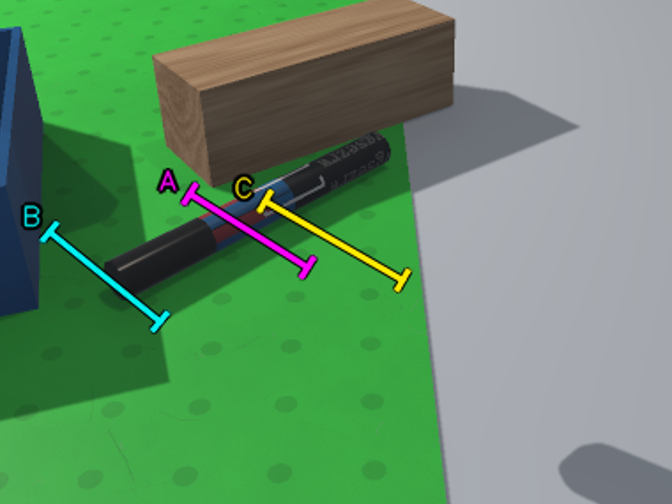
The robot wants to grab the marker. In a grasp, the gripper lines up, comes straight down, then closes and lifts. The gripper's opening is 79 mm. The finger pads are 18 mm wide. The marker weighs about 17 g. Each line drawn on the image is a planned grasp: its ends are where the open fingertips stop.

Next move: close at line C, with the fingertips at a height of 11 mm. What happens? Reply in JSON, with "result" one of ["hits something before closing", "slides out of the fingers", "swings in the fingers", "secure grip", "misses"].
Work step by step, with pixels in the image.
Open fingertips: (265, 201) and (402, 280)
Way in: a finger hits the marker at (266, 187).
Answer: {"result": "hits something before closing"}
